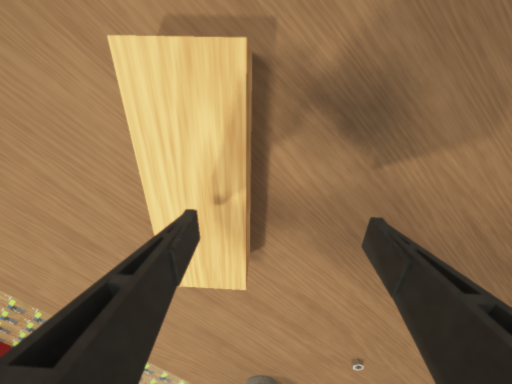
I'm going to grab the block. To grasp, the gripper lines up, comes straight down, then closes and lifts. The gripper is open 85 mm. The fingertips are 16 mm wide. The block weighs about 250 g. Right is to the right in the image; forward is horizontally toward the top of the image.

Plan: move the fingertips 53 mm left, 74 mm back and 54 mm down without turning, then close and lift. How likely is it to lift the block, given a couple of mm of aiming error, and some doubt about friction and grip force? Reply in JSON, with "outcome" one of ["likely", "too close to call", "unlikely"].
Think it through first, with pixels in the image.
Open fingertips: (169, 256) and (261, 261)
Their height above the table: 11 mm
Way in: clear.
The fingers overlap it by 30 mm from their tips.
Width at the pads: 62 mm
Once gripped, the pads press on it head-on.
Weight: about 250 g
Center of mass: (203, 183), 79 mm horizontally from the middle of where it's gripped
The pads can hold that.
Answer: {"outcome": "likely"}
